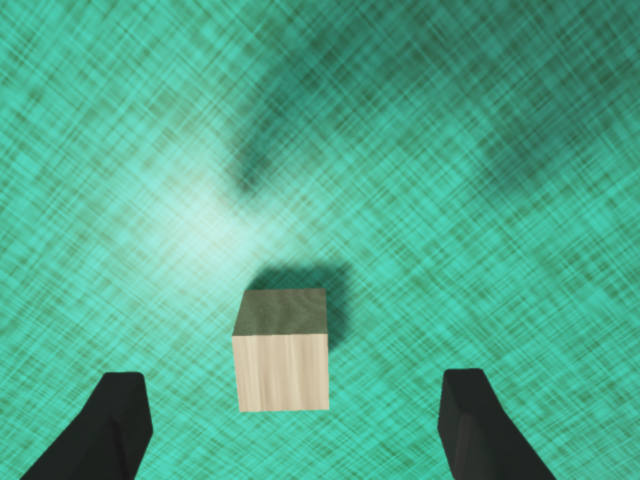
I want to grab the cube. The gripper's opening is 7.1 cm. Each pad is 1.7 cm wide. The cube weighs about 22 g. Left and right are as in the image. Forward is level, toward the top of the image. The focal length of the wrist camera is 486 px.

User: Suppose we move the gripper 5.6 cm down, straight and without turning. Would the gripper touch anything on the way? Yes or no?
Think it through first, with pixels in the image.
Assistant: Path of the gripper's tip: (295, 401) to (300, 291)
Height above the table: 8.1 cm to 2.5 cm
Nothing is in the way.
Answer: No

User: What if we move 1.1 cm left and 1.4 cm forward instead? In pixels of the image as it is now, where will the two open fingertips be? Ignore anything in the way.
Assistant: (94, 355) and (399, 352)

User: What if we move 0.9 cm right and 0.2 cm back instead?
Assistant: (185, 409) and (473, 406)
